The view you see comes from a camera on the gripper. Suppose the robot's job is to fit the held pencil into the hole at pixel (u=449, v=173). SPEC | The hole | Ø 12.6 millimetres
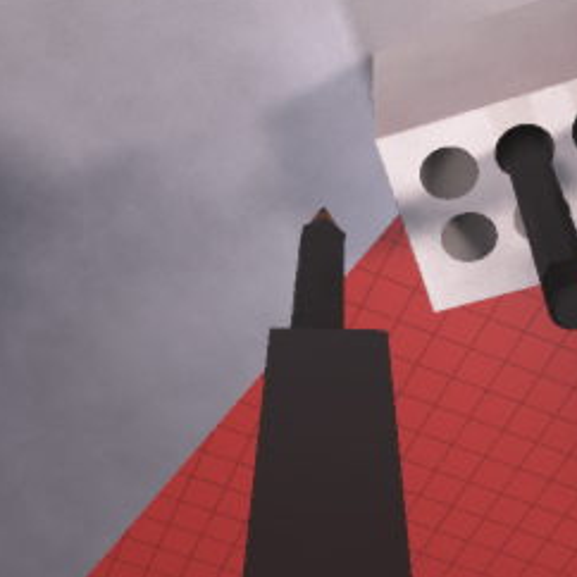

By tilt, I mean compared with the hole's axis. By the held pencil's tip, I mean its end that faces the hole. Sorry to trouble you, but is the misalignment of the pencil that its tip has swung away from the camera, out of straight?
Yes
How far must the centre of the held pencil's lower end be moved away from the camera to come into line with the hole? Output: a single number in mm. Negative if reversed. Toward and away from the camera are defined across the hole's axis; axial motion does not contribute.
7.1
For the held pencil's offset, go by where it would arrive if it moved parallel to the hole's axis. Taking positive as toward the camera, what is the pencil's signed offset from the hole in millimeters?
+7.1 mm
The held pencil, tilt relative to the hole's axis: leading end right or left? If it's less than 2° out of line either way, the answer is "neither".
neither
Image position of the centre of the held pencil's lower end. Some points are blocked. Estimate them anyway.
[323, 209]
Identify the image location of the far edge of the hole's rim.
[449, 199]
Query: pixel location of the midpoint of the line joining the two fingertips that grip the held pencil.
[326, 412]
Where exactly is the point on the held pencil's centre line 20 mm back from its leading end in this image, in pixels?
[320, 255]
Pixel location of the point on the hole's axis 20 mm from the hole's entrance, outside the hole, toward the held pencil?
[456, 216]
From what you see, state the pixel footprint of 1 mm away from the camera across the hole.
4.2
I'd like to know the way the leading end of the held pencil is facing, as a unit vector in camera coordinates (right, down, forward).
[0.02, -0.44, 0.90]
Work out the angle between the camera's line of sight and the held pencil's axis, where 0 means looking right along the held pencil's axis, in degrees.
23
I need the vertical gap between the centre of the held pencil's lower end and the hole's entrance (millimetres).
28.0
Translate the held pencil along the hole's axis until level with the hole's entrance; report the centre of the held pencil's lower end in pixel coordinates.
[328, 148]
